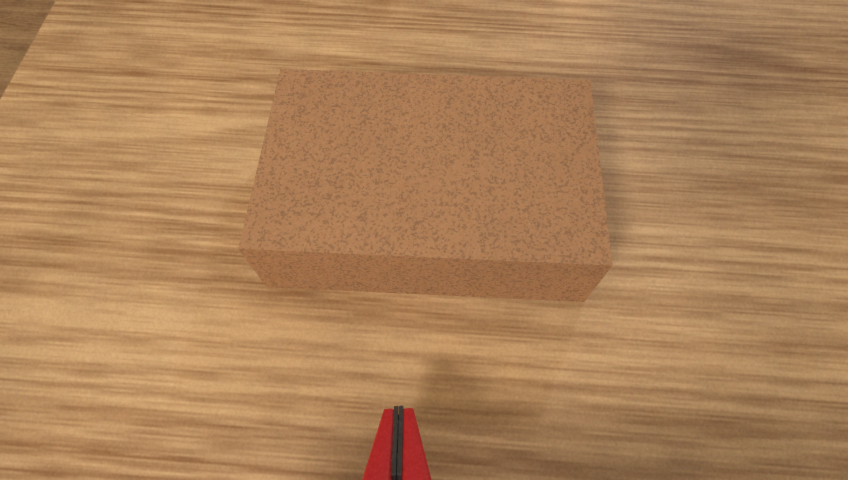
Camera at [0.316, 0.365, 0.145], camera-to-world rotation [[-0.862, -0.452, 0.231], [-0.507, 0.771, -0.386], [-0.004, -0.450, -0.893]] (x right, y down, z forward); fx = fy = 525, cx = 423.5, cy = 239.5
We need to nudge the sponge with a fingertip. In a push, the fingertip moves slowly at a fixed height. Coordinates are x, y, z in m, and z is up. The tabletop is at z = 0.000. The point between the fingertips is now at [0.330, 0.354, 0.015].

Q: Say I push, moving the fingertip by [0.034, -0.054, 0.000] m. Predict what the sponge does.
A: It slides, and turns clockwise by about 15° (seen from above).

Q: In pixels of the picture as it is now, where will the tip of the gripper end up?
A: [399, 197]

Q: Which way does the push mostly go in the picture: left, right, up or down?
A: up

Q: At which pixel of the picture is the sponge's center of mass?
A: [429, 183]
